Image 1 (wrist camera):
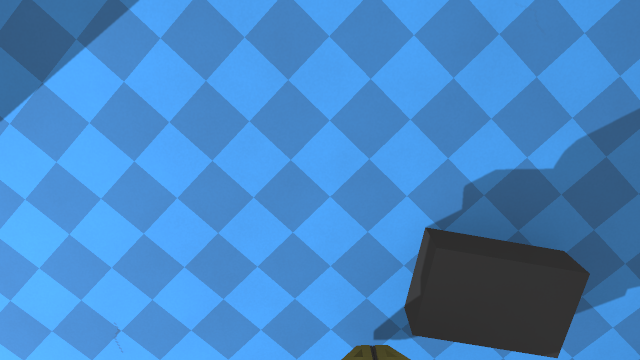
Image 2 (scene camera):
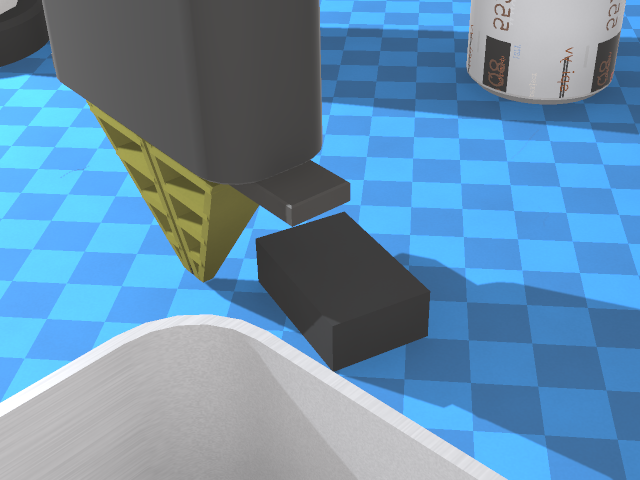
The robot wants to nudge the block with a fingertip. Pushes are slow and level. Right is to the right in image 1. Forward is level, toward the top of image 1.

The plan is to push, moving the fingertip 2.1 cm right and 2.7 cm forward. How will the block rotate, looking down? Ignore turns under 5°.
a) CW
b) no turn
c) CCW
a

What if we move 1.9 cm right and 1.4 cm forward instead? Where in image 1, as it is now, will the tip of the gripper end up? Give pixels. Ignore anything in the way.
[426, 315]

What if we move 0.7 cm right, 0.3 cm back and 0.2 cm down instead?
[389, 354]

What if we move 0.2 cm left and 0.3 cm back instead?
[365, 356]
